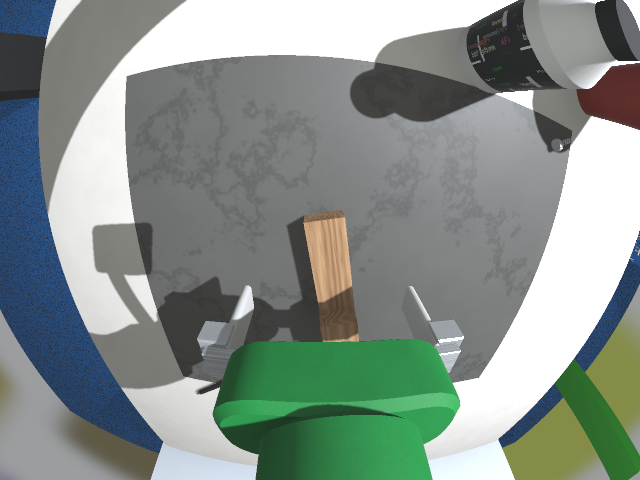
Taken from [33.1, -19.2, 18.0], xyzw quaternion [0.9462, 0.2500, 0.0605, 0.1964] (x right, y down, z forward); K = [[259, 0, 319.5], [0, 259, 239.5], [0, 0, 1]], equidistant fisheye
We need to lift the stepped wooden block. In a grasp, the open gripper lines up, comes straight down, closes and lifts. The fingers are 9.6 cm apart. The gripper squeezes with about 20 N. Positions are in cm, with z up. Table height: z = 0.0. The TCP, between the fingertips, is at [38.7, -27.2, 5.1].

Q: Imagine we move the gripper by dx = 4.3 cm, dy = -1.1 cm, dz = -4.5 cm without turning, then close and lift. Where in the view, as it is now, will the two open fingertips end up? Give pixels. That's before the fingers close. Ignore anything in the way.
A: [306, 295] and [417, 293]

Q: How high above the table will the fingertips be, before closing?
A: 0.5 cm

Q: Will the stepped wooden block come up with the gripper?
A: Yes.
